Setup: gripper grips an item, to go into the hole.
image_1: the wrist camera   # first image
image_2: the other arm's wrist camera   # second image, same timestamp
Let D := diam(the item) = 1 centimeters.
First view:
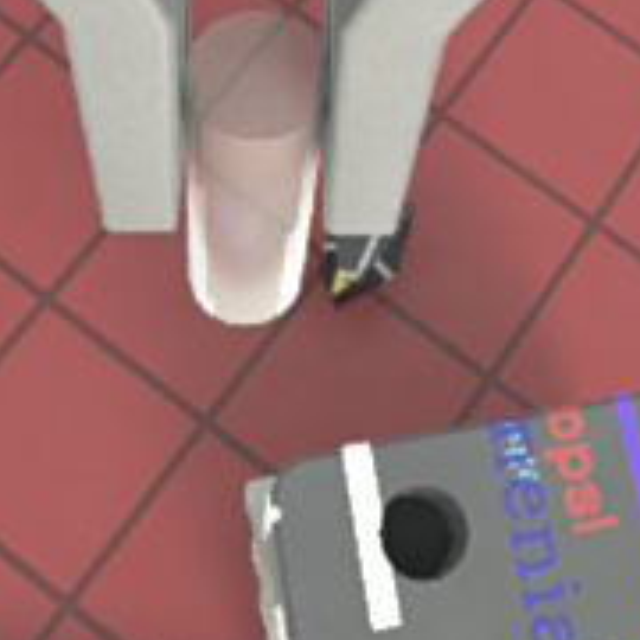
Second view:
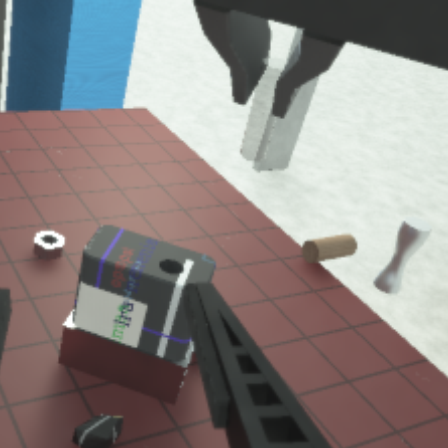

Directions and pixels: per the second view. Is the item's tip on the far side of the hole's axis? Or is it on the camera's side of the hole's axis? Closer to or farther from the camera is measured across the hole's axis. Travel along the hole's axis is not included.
Camera's side
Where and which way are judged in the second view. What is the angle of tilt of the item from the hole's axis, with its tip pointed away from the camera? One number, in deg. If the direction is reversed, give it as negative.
7
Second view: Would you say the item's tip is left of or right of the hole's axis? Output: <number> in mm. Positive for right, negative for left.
20
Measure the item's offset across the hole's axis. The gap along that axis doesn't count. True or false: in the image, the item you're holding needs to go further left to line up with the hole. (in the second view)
True
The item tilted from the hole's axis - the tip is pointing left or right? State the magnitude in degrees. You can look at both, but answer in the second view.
Right, 2°
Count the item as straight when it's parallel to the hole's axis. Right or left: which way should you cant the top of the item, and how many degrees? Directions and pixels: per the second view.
Right, 2 degrees
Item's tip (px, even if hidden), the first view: (245, 274)
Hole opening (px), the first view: (423, 532)
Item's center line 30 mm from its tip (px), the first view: (253, 130)
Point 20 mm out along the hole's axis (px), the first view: (442, 523)
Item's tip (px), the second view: (252, 155)
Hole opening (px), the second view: (171, 266)
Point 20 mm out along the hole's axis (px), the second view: (180, 233)
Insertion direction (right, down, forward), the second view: [-0.15, 0.81, 0.57]
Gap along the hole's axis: 78 mm
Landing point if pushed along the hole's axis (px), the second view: (205, 305)
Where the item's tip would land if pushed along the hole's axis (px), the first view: (243, 399)
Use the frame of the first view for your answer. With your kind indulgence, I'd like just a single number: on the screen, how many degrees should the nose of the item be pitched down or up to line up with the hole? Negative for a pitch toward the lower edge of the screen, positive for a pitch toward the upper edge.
+7°
